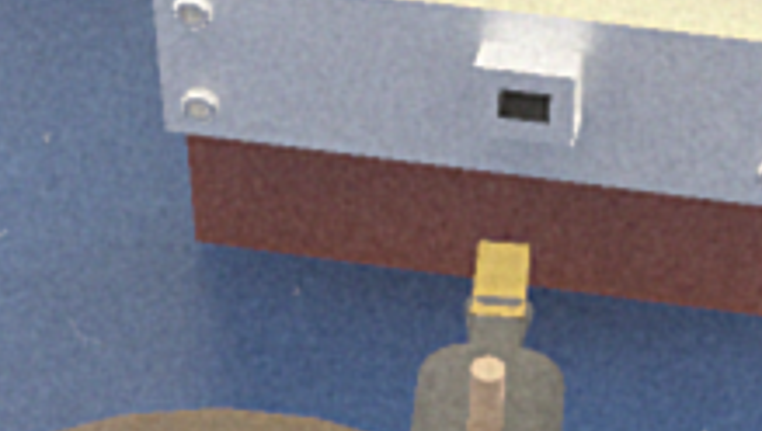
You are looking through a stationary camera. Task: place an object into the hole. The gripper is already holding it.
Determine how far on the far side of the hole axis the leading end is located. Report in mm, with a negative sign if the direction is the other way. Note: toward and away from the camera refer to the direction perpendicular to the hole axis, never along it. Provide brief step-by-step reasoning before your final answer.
Leading end at x=504, y=255, hole at x=524, y=106
Gap along the axis ≈ 27.3 mm
Pushed straight in, it lands at x=544, y=118
Its miss has a component of 5.7 px farther from the camera
Scale that way ≈ 6.14 px/mm
Offset = 5.7 / 6.14 = 0.9 mm
Final answer: 0.9
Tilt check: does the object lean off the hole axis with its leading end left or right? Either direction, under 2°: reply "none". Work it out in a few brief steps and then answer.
Leading end at x=504, y=255
20 mm back along its center line: x=492, y=373
If it were straight, that would be at x=470, y=371
The difference has a component of 21.9 px right
At about 8.98 px/mm, that's 21.9 / 8.98 = 2.4 mm
Its back end leans asin(2.4 / 20) = 7° that way, so its leading end points left
Final answer: Left
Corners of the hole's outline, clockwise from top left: x=498, y=88, x=550, y=94, x=550, y=124, x=498, y=118
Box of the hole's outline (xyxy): [498, 88, 550, 124]
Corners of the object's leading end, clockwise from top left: x=479, y=241, x=529, y=244, x=528, y=270, x=478, y=266
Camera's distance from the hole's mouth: 29.4 cm
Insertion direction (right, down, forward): [0.16, -0.57, 0.81]
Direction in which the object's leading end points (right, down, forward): [0.03, -0.58, 0.82]
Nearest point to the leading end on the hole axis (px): x=482, y=243
